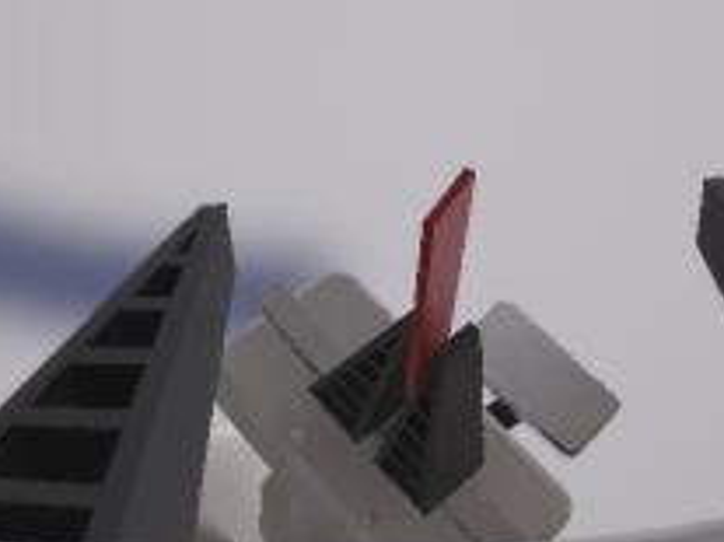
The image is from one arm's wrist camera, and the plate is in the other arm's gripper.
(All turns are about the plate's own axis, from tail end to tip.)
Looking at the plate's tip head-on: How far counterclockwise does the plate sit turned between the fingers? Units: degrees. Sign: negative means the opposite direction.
15

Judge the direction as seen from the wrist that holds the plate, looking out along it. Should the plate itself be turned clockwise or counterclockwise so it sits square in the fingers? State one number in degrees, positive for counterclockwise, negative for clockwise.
15
